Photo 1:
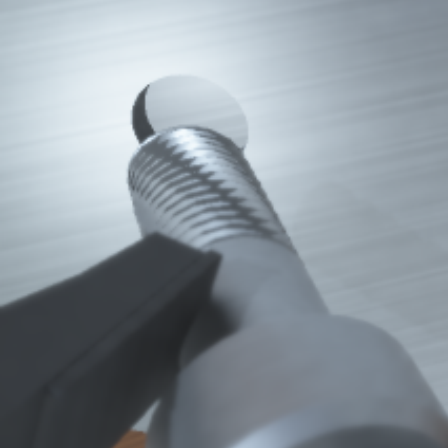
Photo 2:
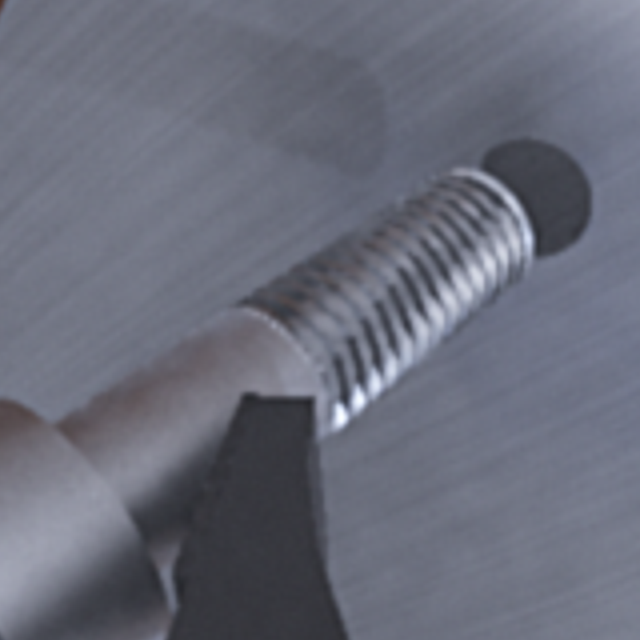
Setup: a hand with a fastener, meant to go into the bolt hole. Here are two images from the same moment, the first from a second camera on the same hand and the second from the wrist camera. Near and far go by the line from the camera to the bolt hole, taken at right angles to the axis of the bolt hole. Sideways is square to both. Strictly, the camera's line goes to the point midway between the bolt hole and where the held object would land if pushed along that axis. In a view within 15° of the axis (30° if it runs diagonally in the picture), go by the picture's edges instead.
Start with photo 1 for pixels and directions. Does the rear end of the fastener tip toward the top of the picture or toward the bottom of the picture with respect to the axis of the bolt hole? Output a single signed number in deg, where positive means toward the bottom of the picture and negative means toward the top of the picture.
5
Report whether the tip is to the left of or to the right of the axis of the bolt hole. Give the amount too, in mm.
1.7 mm right
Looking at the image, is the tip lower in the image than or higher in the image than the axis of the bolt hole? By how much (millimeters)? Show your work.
Tip at (188, 174), bolt hole at (190, 126)
Gap along the axis ≈ 10.6 mm
Pushed straight in, it lands at (210, 141)
Its miss has a component of 16.8 px toward the bottom of the picture
Scale that way ≈ 8.29 px/mm
Offset = 16.8 / 8.29 = 2.0 mm
Final answer: 2.0 mm lower
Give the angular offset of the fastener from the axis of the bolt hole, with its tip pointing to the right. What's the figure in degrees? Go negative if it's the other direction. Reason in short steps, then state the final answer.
Tip at (188, 174)
30 mm back along its center line: (248, 315)
If it were straight, that would be at (96, 317)
The difference has a component of 138.1 px to the right
At about 13.43 px/mm, that's 138.1 / 13.43 = 10.3 mm
Its rear end leans asin(10.3 / 30) = 20° that way, so its tip points to the left
Final answer: -20
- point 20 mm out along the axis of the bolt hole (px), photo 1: (141, 192)
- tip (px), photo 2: (478, 228)
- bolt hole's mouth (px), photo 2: (529, 199)
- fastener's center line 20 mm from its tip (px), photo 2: (329, 335)
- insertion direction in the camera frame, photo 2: [0.24, -0.45, 0.86]
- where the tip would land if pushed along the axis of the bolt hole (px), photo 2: (504, 187)
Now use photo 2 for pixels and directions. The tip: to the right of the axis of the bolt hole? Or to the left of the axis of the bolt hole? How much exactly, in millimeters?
2.6 mm left
